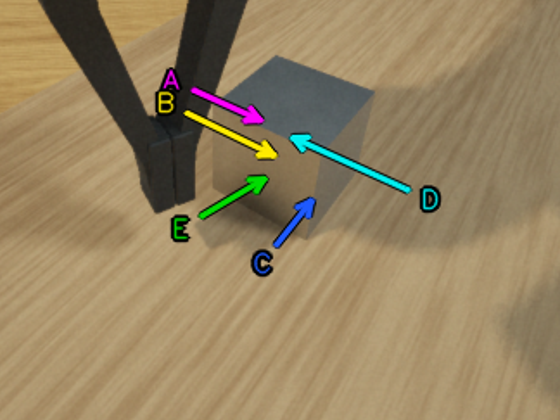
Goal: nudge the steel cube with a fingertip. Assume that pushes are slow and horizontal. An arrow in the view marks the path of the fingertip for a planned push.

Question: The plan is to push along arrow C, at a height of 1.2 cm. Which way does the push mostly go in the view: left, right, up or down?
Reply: up

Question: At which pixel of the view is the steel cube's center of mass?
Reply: (289, 142)

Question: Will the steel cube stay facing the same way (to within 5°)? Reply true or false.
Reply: false
